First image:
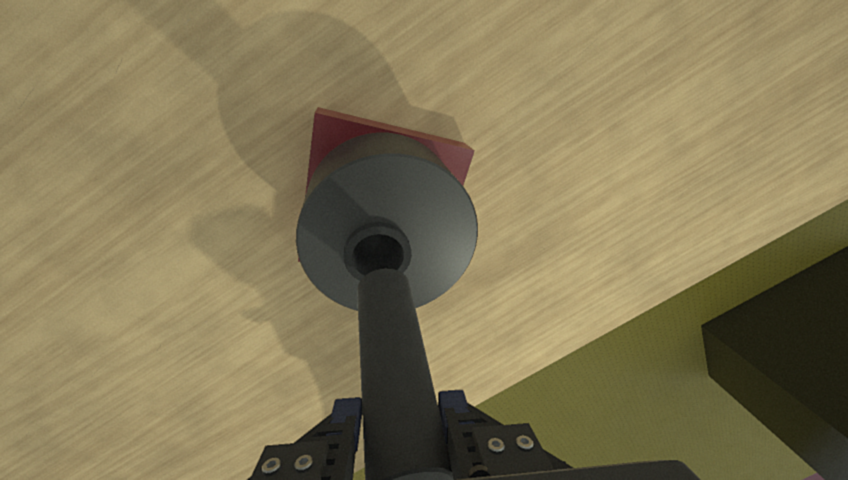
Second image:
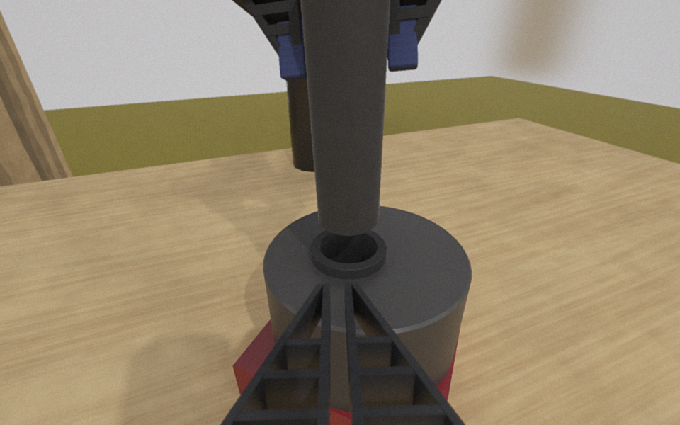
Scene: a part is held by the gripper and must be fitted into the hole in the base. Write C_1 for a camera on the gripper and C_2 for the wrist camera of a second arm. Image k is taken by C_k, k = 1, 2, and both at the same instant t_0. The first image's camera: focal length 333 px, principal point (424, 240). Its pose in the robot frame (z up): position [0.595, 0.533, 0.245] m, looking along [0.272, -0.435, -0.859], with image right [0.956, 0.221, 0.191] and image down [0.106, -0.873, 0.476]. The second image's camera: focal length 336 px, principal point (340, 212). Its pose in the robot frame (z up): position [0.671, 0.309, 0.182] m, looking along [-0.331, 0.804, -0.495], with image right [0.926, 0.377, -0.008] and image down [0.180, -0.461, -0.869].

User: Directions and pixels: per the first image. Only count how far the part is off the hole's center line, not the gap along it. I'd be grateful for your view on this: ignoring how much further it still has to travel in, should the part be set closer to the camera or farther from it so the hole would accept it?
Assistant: closer

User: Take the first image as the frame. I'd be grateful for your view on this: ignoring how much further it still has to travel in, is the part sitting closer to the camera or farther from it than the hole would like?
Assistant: farther

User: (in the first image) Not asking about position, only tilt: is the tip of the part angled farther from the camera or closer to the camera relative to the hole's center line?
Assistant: Closer

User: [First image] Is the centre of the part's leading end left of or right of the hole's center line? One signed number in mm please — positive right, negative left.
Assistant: 1

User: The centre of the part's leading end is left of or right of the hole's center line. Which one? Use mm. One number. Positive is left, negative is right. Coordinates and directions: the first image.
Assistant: -1
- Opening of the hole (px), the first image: (378, 257)
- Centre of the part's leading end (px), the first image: (384, 289)
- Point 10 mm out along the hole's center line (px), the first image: (379, 266)
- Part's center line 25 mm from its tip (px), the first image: (389, 326)
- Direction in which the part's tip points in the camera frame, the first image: [-0.19, -0.57, 0.80]
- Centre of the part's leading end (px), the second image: (348, 216)
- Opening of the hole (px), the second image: (348, 245)
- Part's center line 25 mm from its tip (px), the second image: (347, 167)
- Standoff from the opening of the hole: 21 mm
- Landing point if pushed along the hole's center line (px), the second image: (348, 253)
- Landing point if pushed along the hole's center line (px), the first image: (380, 267)
